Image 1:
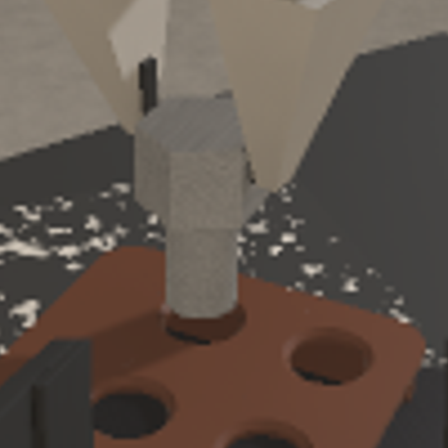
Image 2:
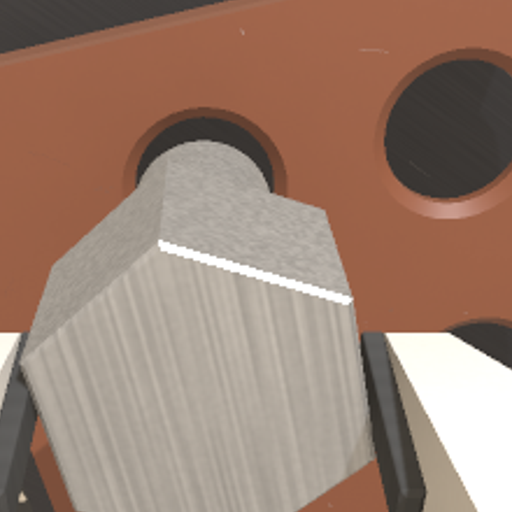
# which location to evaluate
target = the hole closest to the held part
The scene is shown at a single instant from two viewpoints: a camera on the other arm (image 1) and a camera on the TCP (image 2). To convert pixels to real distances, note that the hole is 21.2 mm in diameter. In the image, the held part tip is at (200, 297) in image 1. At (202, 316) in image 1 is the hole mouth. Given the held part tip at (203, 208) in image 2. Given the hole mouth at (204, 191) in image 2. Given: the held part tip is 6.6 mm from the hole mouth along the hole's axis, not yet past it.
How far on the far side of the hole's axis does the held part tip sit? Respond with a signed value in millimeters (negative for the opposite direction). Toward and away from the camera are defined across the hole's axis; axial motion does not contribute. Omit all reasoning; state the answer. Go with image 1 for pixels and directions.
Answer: 0
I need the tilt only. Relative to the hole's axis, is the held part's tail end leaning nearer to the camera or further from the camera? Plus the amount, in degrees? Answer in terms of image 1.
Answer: 0.0 degrees
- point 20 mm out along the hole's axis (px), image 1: (202, 257)
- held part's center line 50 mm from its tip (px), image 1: (203, 137)
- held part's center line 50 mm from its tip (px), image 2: (203, 390)
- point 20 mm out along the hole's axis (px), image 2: (205, 242)
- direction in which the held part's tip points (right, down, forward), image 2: [0.00, -0.53, 0.85]
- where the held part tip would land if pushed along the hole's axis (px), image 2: (203, 193)
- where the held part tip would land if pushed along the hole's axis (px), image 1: (200, 316)
